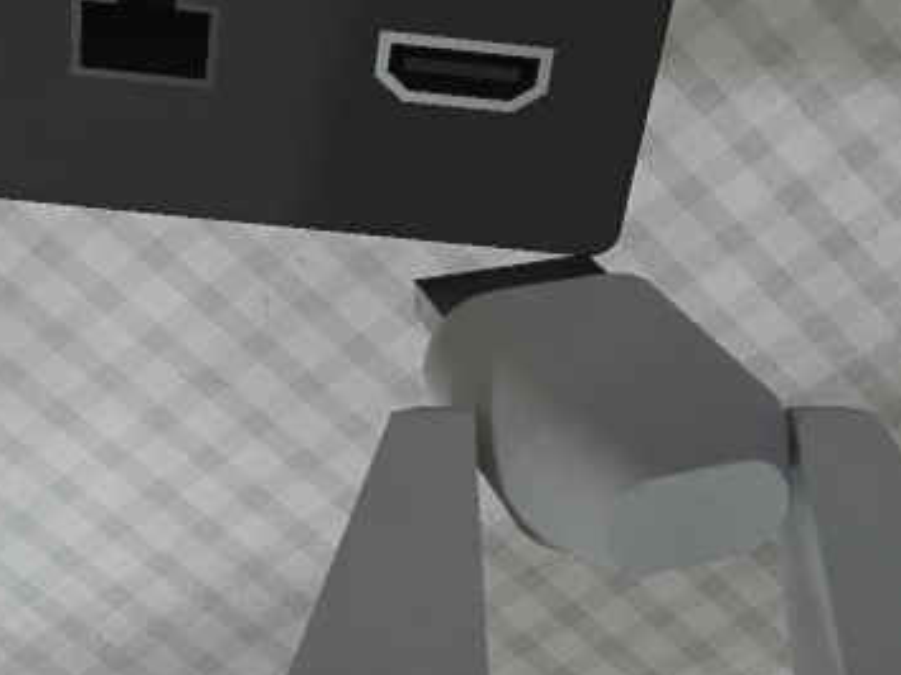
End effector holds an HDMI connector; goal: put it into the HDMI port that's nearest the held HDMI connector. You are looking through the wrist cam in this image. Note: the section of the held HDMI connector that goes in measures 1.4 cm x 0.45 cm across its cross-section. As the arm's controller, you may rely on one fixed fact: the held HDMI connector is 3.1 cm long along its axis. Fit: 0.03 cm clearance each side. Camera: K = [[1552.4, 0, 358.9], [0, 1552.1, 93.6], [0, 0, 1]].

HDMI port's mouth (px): [462, 73]
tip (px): [500, 292]
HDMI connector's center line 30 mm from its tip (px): [688, 506]
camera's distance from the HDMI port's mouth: 15.0 cm
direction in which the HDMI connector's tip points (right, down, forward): [-0.28, -0.30, 0.91]
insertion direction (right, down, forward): [0.01, -0.47, 0.88]
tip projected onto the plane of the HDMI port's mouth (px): [472, 70]
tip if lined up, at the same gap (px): [487, 295]
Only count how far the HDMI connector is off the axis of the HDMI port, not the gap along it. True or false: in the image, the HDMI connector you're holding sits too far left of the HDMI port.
False
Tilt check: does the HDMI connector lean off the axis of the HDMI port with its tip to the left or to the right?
left
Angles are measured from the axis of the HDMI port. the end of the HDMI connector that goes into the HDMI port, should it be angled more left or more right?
right
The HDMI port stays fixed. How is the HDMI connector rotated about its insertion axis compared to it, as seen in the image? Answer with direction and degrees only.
counterclockwise 6 degrees
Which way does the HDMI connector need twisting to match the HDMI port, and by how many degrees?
Clockwise, 6°
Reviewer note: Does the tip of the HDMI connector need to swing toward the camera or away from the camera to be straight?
The tip needs to swing 7° toward the camera.
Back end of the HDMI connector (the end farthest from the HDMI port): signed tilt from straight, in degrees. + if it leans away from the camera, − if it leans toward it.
-7°
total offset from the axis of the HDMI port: 1 mm
